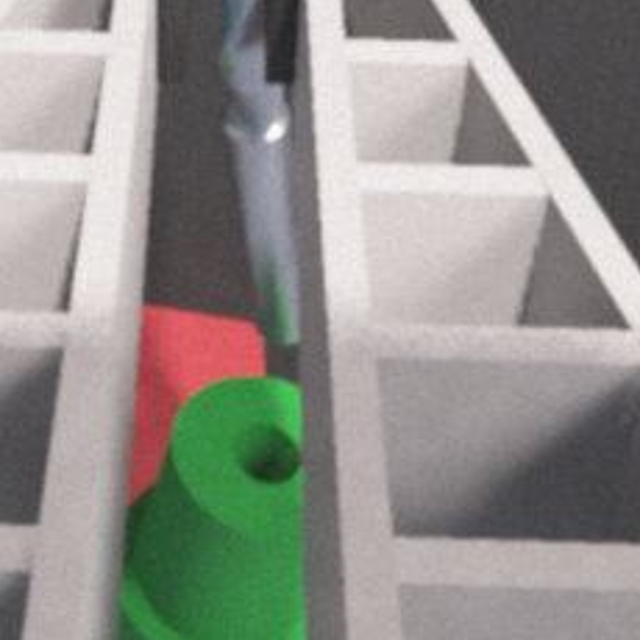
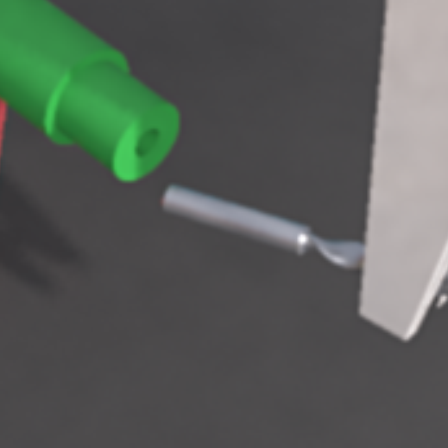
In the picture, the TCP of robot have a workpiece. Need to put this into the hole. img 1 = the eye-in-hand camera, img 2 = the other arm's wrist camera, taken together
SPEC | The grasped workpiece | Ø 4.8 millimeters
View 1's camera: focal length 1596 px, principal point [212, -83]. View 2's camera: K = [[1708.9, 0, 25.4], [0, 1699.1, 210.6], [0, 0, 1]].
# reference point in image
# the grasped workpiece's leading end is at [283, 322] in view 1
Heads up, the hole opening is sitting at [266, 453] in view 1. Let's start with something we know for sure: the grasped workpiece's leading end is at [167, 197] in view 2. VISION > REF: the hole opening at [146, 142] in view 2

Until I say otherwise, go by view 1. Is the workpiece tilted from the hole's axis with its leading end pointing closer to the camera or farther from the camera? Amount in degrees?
farther, 14°
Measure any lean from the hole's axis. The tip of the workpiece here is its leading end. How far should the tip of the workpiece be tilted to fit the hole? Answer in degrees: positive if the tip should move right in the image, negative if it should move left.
-15°
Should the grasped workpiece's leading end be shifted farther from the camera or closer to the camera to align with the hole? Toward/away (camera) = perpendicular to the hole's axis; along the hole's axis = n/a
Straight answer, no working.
closer
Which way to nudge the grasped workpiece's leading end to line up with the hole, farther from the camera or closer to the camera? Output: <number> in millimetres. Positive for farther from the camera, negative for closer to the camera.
-7.0
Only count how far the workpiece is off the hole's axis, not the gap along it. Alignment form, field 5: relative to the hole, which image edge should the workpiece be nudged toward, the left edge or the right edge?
Right edge
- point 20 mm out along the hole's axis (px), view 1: [331, 274]
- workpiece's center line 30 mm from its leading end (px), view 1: [247, 64]
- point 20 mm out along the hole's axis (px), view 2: [231, 206]
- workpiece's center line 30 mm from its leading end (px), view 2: [334, 250]
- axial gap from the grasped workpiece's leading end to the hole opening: 6.7 mm
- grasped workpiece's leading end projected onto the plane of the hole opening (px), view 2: [140, 176]
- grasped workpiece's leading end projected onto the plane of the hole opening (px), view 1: [264, 377]
